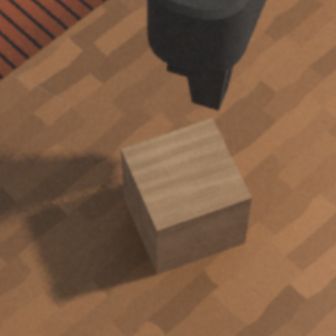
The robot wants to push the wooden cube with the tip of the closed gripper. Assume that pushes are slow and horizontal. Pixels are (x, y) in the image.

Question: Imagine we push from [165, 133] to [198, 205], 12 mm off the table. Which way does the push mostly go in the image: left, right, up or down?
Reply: down

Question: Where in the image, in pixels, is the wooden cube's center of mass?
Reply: [184, 197]

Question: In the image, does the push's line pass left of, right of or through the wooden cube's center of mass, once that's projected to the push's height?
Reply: Right of it

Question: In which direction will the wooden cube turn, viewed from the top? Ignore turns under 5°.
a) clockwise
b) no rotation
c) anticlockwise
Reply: a
